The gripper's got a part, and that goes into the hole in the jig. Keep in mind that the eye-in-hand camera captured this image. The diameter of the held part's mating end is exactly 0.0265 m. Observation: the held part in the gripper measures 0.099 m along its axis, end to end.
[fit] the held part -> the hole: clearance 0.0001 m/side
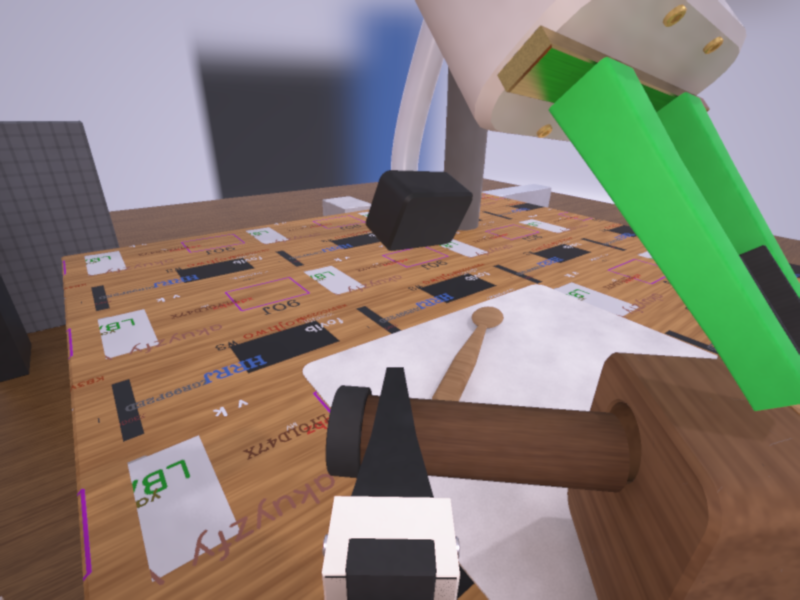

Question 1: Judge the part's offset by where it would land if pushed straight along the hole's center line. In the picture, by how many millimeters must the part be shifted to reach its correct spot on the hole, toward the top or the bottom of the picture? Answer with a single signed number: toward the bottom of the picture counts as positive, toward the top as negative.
-4 mm
